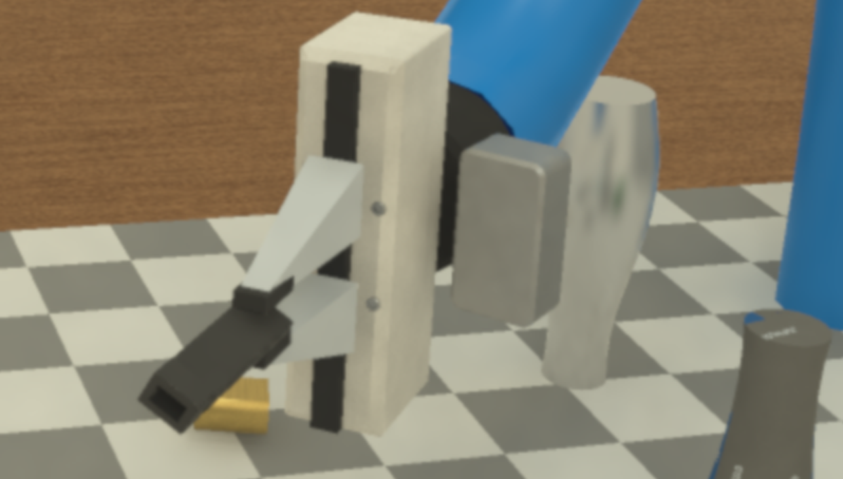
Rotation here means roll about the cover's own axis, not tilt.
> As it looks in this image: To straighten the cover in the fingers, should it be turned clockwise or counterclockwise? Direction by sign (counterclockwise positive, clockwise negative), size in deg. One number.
28.5
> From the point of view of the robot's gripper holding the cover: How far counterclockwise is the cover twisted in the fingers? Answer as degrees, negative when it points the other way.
28.5
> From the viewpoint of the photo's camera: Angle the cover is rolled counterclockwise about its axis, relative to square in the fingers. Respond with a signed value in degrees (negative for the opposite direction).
-28.5
